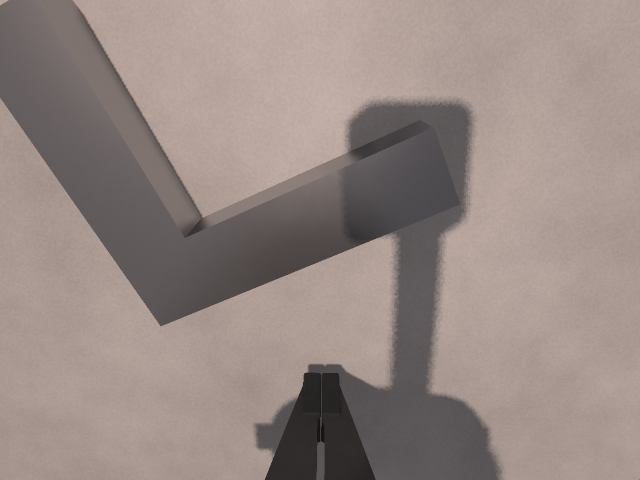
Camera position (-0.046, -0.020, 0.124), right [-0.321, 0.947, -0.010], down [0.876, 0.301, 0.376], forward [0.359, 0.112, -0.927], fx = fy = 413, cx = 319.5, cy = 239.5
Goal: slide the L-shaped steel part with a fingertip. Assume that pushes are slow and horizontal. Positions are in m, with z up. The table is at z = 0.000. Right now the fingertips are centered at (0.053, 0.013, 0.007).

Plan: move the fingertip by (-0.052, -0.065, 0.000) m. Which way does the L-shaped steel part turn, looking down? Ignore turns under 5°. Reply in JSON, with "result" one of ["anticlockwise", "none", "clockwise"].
{"result": "clockwise"}

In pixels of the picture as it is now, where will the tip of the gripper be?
(170, 197)

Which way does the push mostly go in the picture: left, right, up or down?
up

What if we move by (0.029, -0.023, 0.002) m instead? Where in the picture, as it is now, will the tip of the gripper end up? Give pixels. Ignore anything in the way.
(236, 432)

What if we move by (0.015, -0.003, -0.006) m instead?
(301, 402)

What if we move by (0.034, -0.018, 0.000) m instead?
(247, 440)
